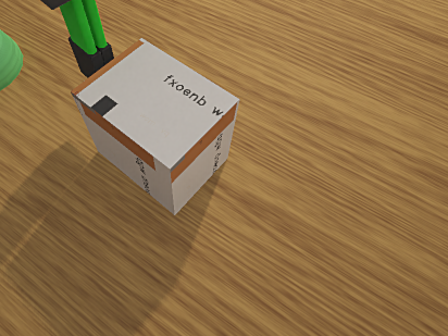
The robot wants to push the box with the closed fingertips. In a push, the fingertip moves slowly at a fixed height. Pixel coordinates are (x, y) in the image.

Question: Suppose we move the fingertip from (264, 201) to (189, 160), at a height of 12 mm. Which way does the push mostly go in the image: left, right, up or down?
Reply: left

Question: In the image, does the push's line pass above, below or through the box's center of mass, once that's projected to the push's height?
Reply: Through it

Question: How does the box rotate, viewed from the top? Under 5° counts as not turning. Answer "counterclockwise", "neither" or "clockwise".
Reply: neither
